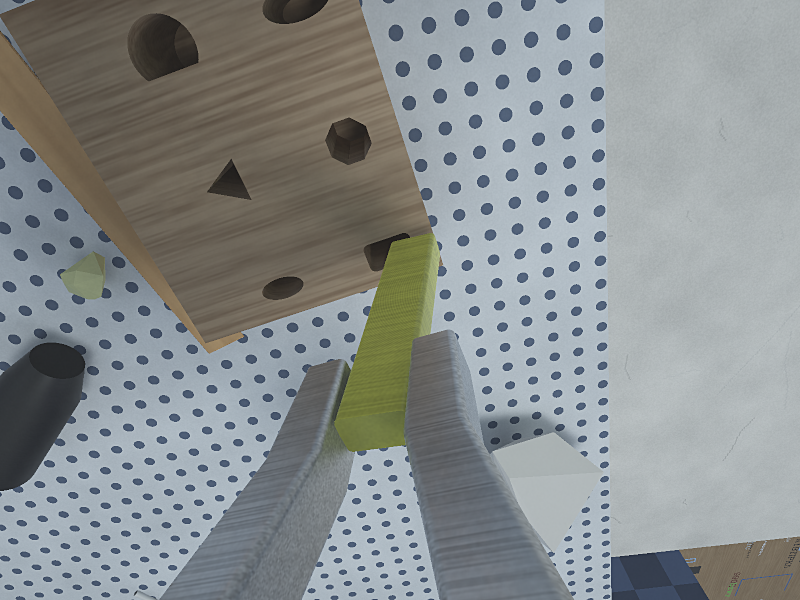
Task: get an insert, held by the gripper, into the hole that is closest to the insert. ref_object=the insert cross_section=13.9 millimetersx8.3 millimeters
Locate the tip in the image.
[415, 249]
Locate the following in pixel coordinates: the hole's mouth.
[389, 252]
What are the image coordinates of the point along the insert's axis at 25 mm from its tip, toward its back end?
[406, 291]
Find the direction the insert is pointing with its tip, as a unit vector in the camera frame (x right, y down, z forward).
[0.11, -0.52, 0.85]
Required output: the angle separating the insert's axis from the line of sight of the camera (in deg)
26
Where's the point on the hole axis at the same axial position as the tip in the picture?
[390, 258]
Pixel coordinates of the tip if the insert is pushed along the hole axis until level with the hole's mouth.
[414, 243]
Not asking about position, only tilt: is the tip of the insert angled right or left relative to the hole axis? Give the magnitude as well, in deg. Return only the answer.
11° right
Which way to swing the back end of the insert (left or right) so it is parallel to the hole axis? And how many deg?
11° right
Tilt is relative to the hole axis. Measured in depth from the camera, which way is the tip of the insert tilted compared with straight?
Toward the camera
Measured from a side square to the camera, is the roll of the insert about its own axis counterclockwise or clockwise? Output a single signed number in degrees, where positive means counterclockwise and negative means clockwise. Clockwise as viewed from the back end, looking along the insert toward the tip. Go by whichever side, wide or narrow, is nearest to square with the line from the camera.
28
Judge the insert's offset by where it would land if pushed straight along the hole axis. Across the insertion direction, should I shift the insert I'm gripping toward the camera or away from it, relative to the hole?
I should shift it away from the camera.
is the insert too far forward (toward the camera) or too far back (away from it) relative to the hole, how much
too far forward, 1.4 mm
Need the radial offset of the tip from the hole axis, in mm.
8.1
